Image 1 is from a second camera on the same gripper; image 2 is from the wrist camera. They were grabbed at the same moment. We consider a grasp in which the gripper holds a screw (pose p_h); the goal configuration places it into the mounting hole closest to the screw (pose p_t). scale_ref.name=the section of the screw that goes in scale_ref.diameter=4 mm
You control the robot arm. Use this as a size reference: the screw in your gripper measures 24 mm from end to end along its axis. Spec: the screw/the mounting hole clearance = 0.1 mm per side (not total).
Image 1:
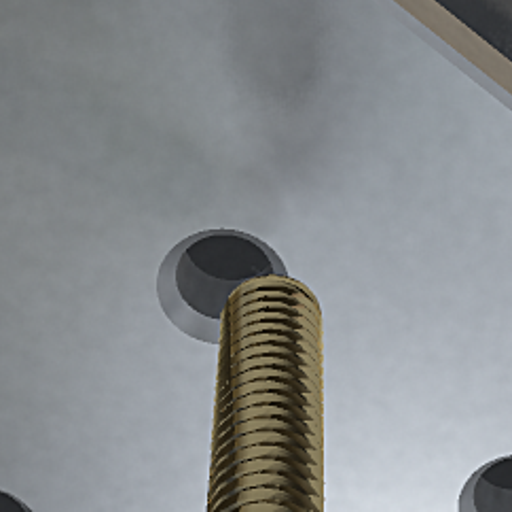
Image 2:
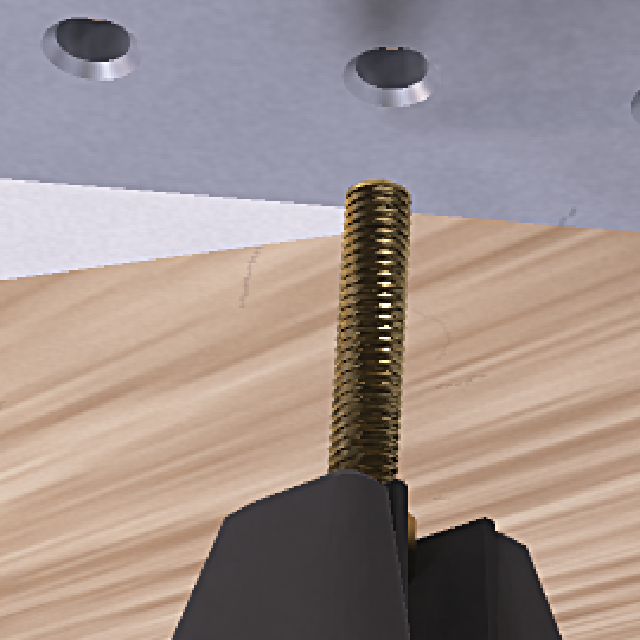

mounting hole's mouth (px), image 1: (223, 287)
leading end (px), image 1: (272, 315)
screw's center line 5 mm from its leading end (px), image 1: (269, 399)
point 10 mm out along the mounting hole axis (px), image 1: (197, 448)
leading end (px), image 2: (378, 195)
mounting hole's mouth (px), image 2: (391, 77)
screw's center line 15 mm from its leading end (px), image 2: (365, 431)
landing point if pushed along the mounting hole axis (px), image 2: (379, 113)
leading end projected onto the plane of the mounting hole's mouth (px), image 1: (281, 233)
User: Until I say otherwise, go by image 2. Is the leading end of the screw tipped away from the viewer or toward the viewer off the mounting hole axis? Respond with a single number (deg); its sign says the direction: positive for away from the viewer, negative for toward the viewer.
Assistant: -2
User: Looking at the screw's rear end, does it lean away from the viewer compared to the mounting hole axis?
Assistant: yes
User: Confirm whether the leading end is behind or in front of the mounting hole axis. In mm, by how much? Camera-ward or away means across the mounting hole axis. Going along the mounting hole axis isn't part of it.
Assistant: behind, 4 mm
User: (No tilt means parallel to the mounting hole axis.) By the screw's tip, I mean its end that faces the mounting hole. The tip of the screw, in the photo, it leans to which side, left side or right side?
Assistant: right
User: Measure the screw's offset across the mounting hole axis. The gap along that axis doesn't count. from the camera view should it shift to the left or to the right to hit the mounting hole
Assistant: to the right
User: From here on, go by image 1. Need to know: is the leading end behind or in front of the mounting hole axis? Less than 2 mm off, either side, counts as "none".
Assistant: in front
